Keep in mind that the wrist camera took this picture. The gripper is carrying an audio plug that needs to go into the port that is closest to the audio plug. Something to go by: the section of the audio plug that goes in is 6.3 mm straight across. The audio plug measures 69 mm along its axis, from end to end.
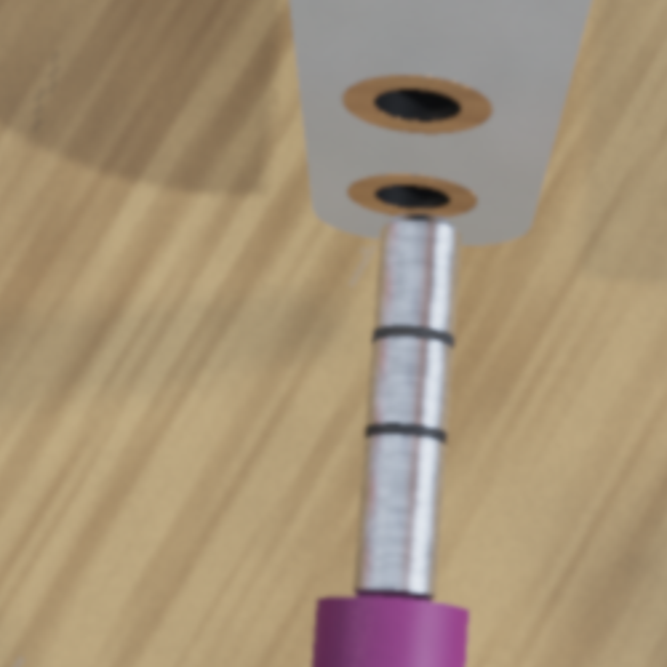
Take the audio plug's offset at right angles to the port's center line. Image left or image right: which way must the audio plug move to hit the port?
Image left
